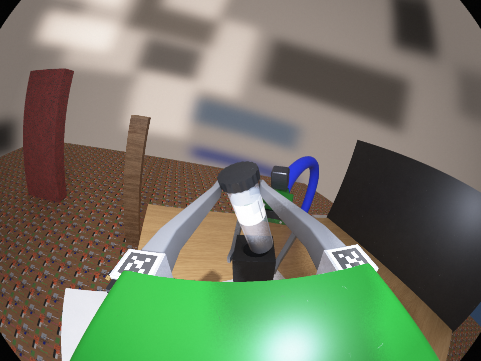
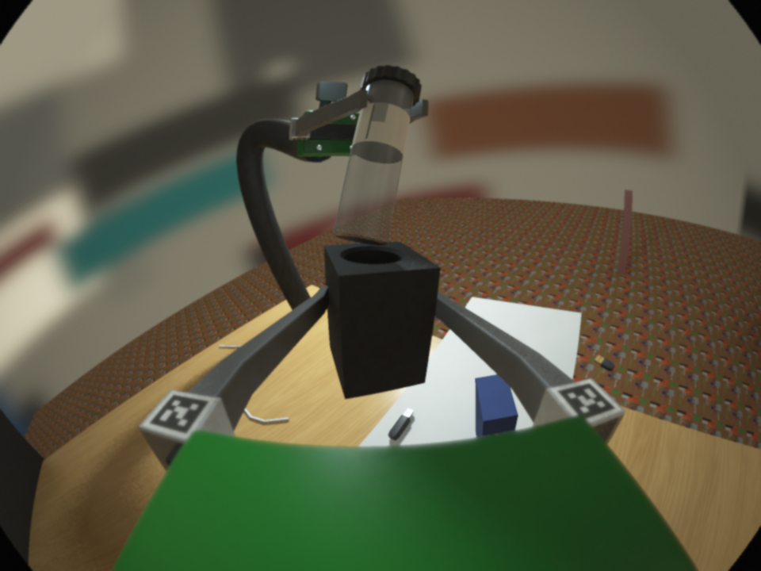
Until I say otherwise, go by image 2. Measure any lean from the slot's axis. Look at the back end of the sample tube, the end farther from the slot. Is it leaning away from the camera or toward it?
Away
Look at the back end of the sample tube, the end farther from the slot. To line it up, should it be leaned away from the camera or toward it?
Toward it
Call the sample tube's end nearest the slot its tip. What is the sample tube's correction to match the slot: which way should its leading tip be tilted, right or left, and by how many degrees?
Right, 9 degrees
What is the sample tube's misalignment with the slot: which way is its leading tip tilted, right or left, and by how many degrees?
Left, 9 degrees
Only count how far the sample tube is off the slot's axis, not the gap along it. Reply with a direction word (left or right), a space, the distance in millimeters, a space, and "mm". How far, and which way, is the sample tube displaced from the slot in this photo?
left 6.6 mm
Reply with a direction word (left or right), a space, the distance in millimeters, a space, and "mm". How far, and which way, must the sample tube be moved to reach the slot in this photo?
right 6.6 mm
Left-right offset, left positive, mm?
6.6 mm
